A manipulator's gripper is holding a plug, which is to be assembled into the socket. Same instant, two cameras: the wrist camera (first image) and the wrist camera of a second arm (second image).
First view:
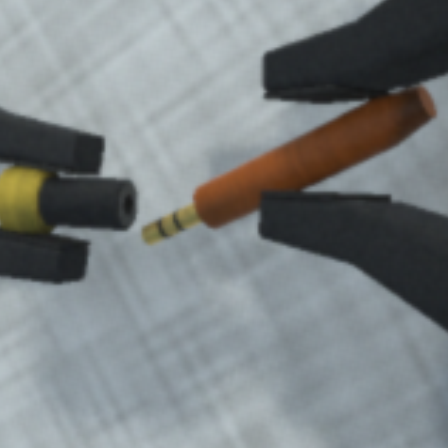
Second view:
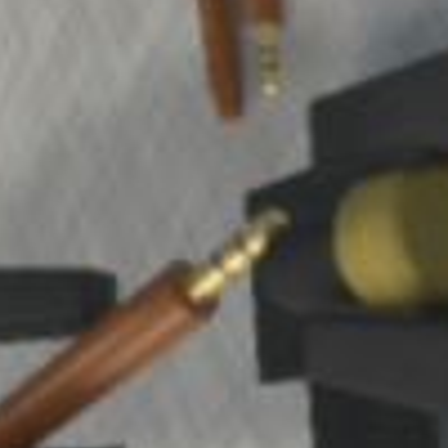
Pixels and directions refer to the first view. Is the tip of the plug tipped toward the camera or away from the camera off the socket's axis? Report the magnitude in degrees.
away, 17°
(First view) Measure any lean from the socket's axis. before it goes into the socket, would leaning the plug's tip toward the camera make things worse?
no
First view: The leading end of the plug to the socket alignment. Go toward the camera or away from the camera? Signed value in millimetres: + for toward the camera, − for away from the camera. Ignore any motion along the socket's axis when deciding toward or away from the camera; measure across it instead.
1
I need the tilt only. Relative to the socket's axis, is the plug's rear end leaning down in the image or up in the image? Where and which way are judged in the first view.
up
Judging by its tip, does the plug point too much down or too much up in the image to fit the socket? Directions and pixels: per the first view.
down
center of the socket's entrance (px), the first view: x=128, y=205
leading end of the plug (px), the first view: x=146, y=236
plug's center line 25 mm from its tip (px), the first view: x=262, y=181
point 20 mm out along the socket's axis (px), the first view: x=240, y=210
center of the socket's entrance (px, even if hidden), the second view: x=291, y=266
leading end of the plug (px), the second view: x=280, y=220
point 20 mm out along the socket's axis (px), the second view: x=191, y=291
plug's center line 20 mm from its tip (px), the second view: x=157, y=316
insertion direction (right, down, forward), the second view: [0.30, -0.11, -0.95]
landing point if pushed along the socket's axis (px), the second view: x=297, y=215
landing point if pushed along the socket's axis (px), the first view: x=129, y=235
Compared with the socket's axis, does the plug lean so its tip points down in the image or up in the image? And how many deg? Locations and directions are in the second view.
up, 19°
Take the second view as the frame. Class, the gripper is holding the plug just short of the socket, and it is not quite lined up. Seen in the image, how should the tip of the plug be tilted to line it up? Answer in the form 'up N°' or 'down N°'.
down 19°
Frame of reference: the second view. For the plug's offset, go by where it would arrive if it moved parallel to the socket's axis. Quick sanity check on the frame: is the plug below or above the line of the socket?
Above
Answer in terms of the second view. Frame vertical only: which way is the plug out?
Toward the top
